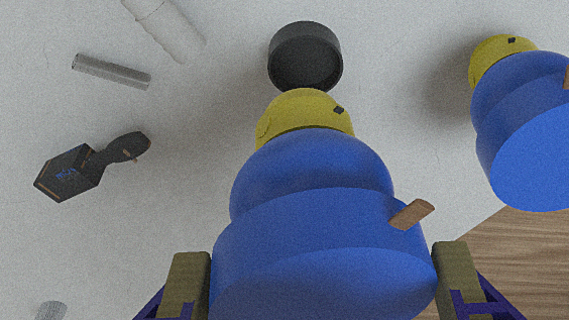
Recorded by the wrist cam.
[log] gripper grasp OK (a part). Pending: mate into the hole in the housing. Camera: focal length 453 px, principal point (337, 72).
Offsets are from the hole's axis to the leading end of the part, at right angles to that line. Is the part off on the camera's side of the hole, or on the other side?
the camera's side
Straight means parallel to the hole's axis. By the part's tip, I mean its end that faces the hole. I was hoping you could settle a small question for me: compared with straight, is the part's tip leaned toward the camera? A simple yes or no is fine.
Yes
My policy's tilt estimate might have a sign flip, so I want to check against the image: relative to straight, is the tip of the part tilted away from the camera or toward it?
The tip is tilted toward the camera.
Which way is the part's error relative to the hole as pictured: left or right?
Left
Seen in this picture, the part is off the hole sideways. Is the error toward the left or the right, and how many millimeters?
Toward the left, 2.5 mm
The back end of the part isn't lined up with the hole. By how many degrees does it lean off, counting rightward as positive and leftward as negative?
+3°
